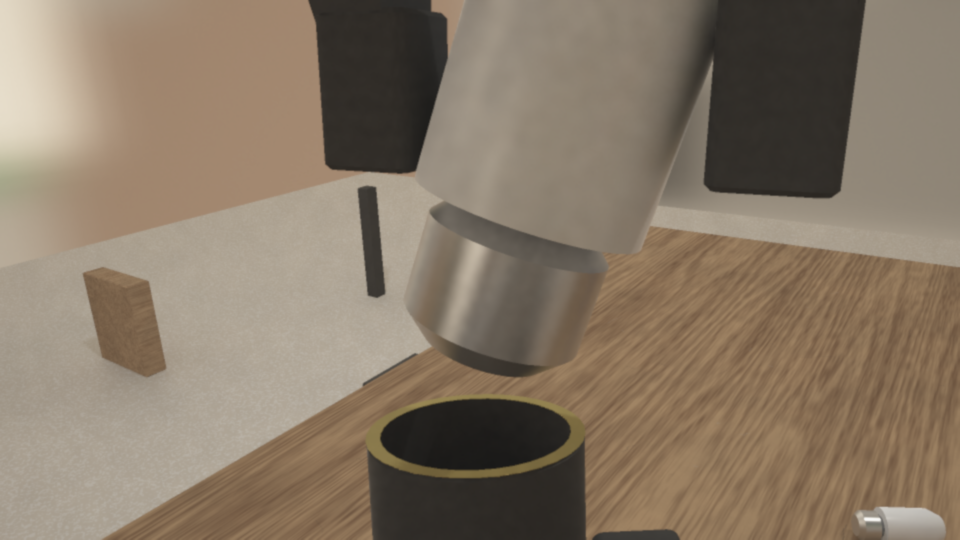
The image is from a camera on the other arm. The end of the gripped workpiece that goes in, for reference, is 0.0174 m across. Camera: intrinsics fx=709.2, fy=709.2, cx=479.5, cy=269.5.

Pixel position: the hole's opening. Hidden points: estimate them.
[475, 430]

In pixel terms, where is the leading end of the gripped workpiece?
[483, 346]

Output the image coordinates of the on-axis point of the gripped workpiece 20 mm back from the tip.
[548, 146]

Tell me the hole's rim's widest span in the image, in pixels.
191

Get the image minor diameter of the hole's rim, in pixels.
72

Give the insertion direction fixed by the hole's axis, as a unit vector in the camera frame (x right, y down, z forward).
[0.04, 0.99, 0.15]

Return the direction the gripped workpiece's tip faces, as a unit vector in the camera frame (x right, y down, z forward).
[-0.29, 0.92, 0.26]

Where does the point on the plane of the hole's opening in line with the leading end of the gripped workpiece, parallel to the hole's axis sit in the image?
[486, 422]

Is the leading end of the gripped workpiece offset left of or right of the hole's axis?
Right

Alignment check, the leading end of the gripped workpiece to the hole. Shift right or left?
Left

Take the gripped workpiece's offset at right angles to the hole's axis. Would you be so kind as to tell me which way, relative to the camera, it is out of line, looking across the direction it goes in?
Away from the camera

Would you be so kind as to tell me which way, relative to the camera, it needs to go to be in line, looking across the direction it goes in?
Toward the camera

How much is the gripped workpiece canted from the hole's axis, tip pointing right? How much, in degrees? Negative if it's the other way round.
-19

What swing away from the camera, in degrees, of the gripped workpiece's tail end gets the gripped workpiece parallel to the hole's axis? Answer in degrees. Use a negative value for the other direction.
7

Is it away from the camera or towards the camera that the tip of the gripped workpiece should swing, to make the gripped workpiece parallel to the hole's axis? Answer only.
Towards

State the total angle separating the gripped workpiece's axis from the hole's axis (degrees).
20
